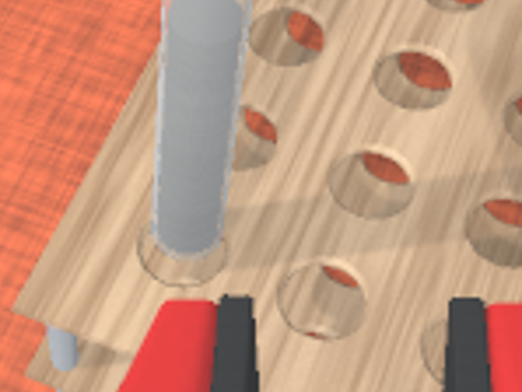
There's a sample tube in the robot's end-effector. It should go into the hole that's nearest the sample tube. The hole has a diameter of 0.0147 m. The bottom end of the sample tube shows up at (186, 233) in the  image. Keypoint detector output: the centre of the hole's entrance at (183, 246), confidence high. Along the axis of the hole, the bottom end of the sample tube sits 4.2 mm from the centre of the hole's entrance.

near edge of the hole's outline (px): (183, 283)
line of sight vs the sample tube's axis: 31 deg
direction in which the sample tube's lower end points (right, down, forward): [-0.09, 0.57, 0.82]
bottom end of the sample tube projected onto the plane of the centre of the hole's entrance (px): (186, 245)
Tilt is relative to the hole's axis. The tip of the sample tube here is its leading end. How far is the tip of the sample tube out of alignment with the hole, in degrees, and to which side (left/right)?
2 degrees, left
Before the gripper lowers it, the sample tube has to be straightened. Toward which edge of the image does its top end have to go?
Left
